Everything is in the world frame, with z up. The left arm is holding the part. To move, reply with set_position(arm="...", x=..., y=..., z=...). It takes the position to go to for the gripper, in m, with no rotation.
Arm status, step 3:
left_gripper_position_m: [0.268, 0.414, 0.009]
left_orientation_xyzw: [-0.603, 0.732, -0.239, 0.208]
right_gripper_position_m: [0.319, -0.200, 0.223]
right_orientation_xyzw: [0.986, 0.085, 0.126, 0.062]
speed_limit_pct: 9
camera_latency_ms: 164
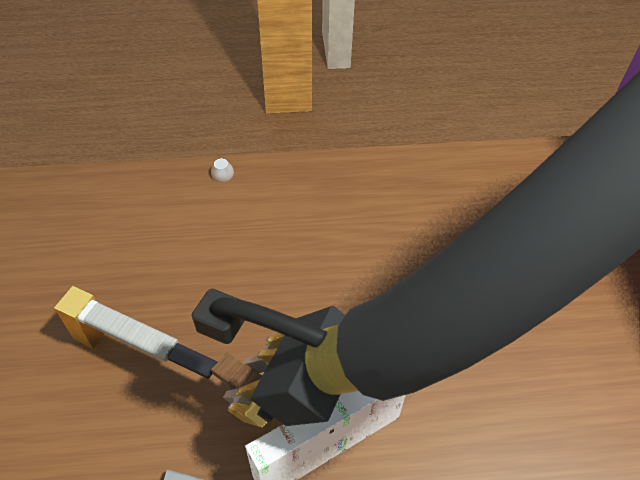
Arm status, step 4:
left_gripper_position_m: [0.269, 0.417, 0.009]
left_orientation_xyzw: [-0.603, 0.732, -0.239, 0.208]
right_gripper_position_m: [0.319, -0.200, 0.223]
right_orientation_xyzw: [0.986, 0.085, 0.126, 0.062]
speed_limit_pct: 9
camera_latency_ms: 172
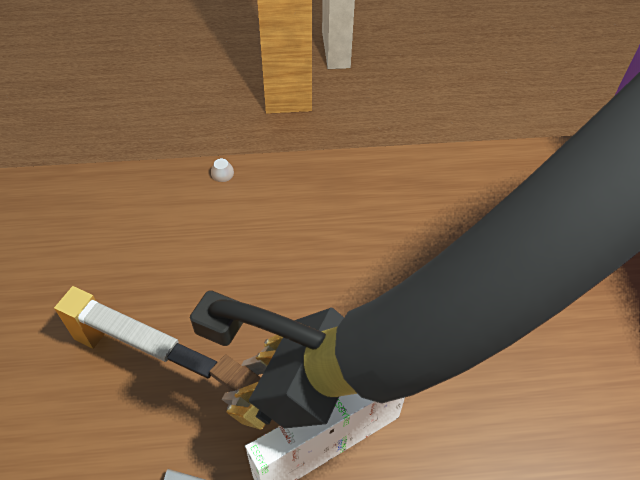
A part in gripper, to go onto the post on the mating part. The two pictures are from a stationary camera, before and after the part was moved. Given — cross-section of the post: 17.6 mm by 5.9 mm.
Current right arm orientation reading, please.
[0.986, 0.085, 0.126, 0.062]
